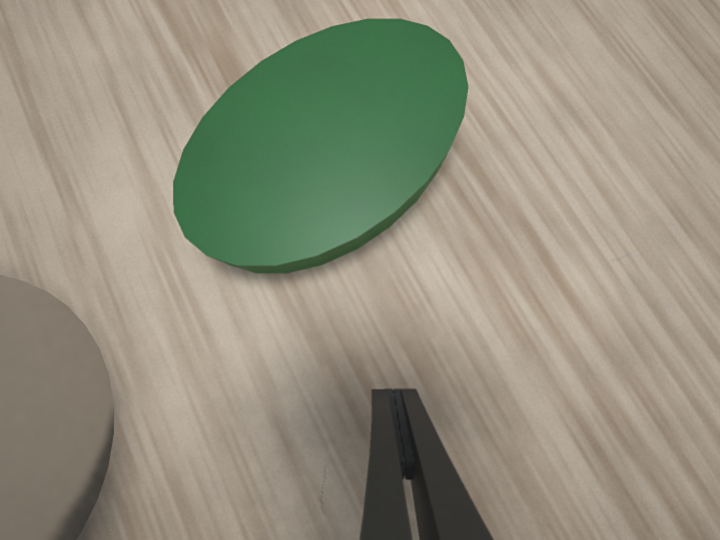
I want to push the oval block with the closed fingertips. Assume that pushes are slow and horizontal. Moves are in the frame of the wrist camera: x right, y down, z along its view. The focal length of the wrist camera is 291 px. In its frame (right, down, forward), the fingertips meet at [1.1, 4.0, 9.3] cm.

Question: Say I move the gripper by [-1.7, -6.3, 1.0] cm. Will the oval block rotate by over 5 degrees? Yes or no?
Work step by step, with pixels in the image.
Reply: The push goes from [393, 394] to [341, 203].
In the image, it goes mostly up.
The center of mass is at [327, 146].
The push's line passes through the center of mass.
Pushing up, through the center of mass, slides it with almost no turn.
Answer: No

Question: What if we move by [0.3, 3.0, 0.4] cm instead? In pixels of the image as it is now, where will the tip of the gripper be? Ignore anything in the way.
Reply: [401, 478]

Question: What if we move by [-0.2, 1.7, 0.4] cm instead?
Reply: [385, 440]

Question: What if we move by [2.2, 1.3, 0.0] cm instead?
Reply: [461, 435]

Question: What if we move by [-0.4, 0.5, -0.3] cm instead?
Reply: [379, 414]

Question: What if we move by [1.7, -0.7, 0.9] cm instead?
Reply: [439, 365]
